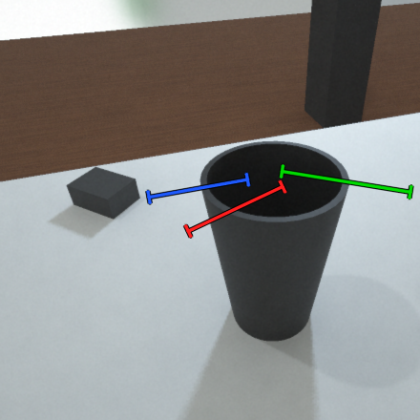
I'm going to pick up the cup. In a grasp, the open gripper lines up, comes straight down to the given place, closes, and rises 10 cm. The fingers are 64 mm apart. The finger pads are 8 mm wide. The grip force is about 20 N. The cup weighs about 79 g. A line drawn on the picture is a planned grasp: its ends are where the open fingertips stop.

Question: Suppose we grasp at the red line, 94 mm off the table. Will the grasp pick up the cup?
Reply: Yes
